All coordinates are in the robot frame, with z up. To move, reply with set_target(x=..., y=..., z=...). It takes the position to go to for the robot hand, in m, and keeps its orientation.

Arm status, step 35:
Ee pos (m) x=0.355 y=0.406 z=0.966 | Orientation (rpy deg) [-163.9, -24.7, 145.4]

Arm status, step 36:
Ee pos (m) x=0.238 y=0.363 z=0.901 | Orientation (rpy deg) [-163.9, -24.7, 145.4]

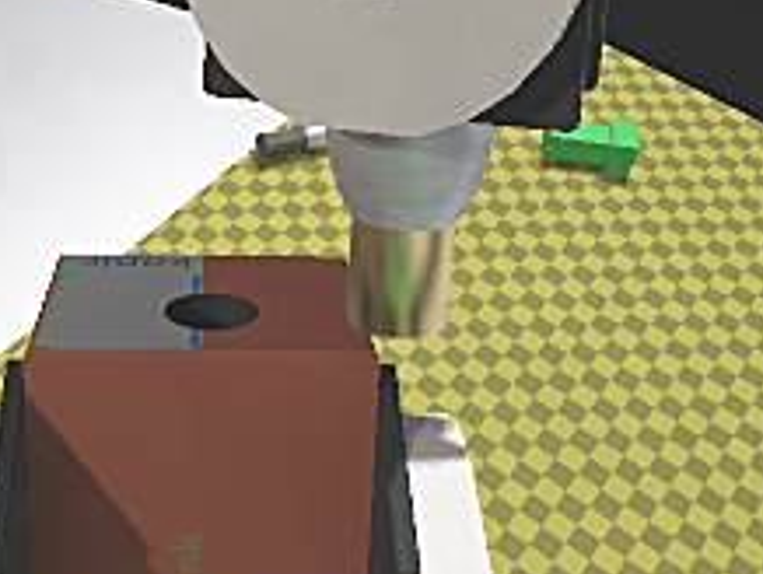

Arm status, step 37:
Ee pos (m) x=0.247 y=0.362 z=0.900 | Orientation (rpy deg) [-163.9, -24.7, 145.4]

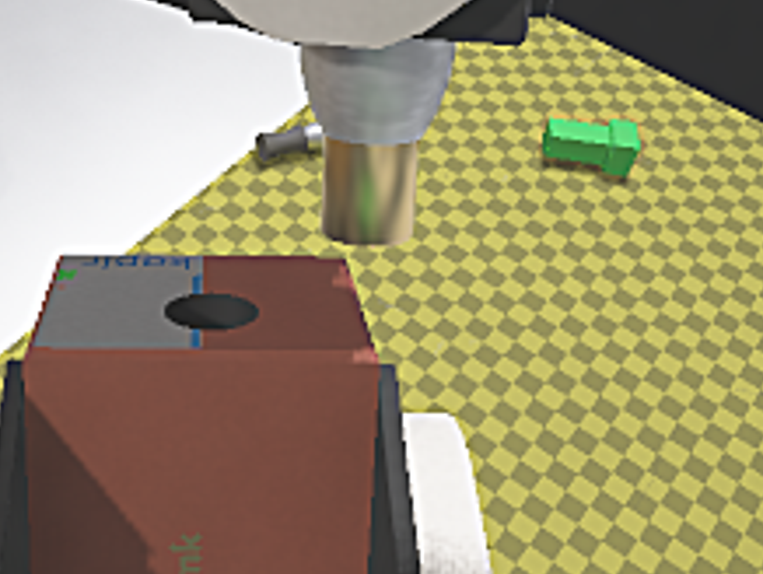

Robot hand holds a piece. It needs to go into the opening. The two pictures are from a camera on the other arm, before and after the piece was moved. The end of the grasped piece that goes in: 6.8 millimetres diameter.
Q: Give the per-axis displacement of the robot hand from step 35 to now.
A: x=-0.108 y=-0.044 z=-0.066

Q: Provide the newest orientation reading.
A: [-163.9, -24.7, 145.4]
